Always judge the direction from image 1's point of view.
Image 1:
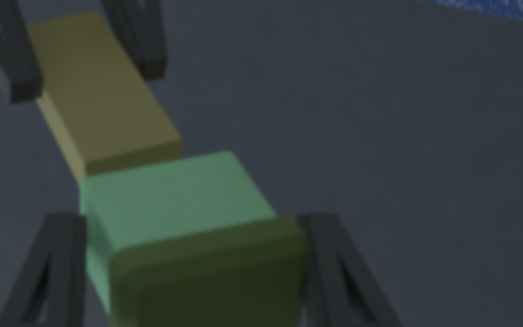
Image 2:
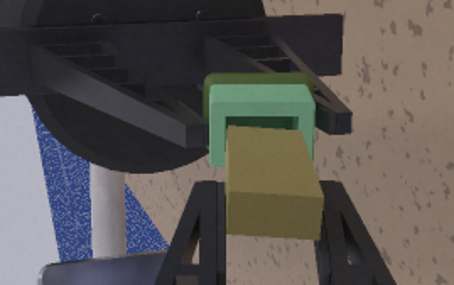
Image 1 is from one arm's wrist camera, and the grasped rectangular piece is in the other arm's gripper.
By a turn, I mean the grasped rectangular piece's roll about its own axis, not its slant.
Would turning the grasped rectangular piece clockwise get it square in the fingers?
Yes
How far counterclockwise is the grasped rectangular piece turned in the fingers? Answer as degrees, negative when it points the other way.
4
